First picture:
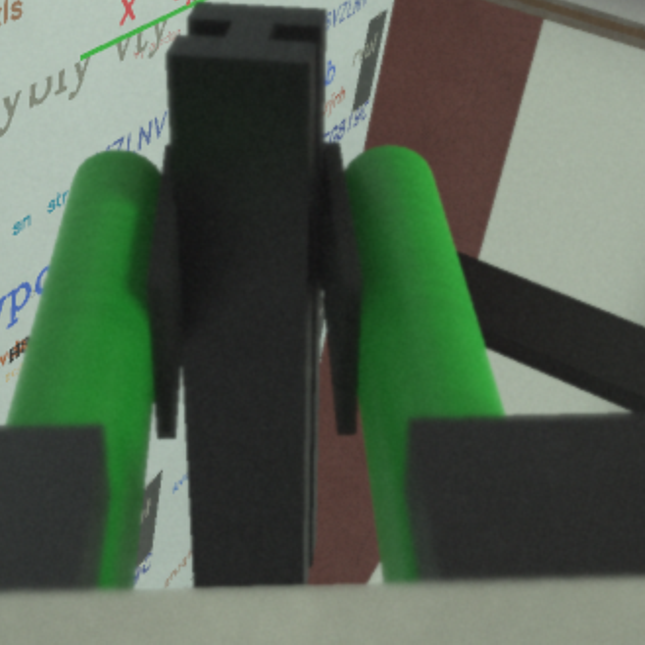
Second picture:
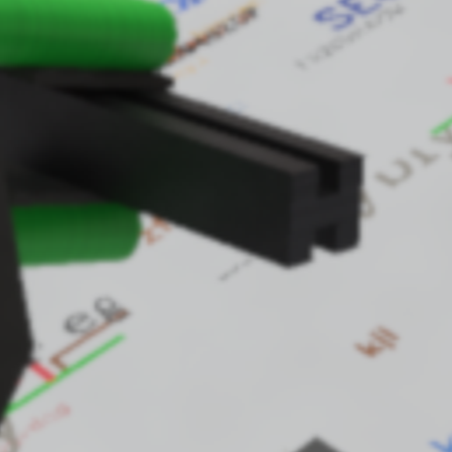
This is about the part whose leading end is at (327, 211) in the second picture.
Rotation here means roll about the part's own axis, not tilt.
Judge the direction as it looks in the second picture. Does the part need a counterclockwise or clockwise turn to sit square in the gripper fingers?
clockwise
